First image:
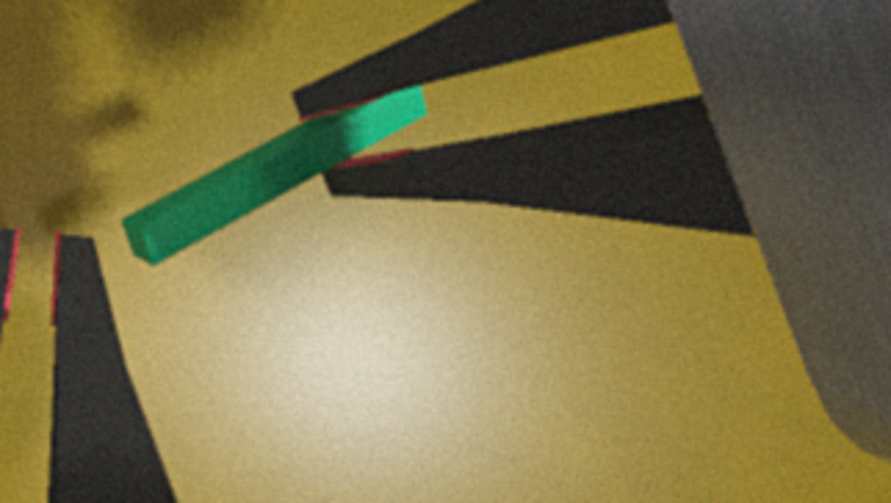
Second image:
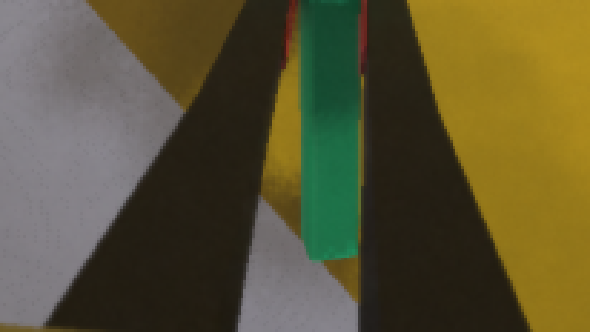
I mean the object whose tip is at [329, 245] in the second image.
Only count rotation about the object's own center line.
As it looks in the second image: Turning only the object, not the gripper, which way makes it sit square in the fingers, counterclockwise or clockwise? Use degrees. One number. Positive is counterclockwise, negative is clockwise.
-16.8
